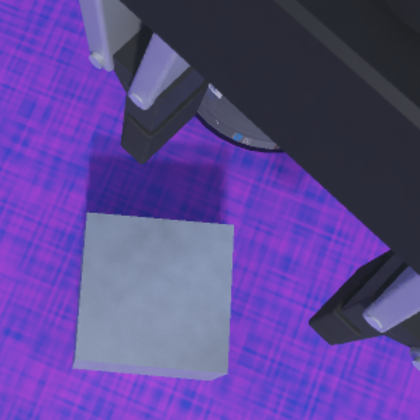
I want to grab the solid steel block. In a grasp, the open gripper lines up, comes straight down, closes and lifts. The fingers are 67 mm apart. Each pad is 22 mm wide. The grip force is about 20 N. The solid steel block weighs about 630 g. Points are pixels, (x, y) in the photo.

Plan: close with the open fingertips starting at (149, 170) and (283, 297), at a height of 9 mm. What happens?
It slips out as the fingers close.
